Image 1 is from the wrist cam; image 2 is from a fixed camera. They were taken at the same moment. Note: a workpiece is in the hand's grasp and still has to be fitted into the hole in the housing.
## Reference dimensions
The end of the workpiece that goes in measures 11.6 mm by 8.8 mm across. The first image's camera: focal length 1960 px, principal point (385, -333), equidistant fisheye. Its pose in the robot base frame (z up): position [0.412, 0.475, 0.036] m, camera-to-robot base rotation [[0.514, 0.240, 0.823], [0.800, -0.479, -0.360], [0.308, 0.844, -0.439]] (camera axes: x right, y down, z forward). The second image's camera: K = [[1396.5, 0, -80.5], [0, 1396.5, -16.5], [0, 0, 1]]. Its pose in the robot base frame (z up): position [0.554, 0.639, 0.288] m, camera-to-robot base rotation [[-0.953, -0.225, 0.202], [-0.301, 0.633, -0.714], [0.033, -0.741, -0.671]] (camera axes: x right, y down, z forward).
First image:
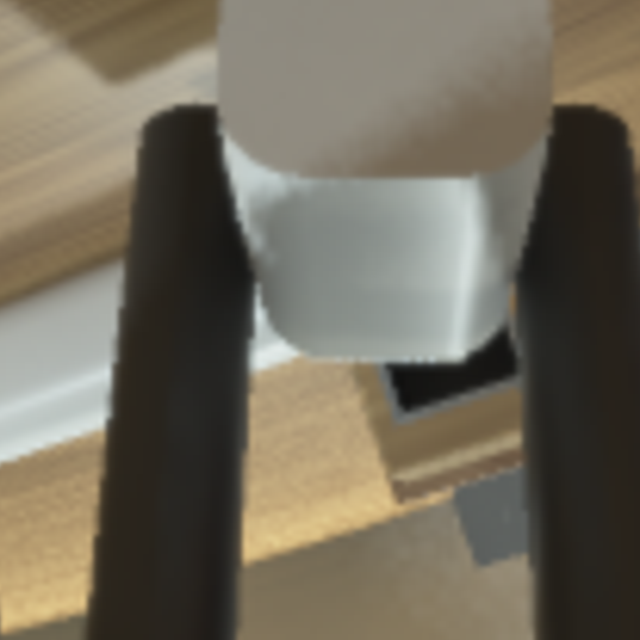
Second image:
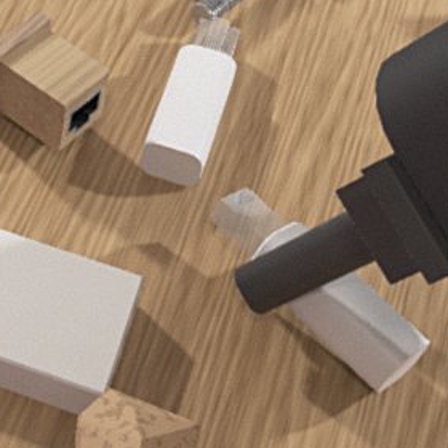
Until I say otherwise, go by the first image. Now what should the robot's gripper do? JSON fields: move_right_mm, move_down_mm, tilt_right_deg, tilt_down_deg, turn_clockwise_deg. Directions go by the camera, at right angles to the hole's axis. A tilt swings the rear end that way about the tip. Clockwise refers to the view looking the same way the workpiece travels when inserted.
{"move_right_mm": 1.8, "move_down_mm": -0.7, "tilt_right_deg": -6, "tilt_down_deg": 7, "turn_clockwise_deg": -18}

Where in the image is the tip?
(385, 317)

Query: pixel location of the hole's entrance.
(450, 359)

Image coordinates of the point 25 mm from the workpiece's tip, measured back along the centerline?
(385, 226)

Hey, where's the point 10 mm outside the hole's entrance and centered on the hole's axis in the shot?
(443, 350)

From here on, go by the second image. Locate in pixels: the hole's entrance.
(84, 111)

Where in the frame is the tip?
(228, 202)

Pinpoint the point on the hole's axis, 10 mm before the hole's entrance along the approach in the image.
(114, 131)

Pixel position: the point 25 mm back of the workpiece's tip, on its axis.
(303, 273)

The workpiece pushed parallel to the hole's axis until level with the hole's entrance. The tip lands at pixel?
(89, 107)

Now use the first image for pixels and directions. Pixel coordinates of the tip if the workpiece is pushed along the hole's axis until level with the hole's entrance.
(431, 367)
